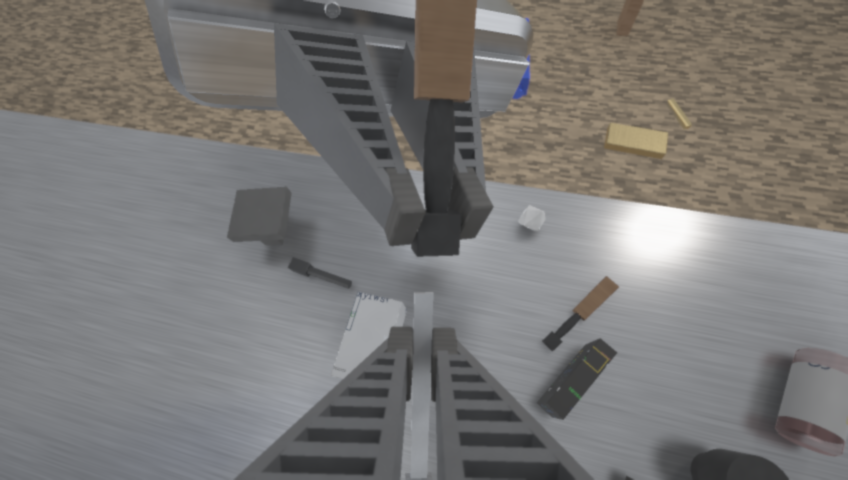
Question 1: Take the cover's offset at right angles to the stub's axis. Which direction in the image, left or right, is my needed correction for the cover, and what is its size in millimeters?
Left, 2.7 mm

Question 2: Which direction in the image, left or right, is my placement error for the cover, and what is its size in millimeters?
Right, 2.7 mm

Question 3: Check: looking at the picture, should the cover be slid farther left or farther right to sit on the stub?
Farther left

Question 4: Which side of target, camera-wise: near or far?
Far.
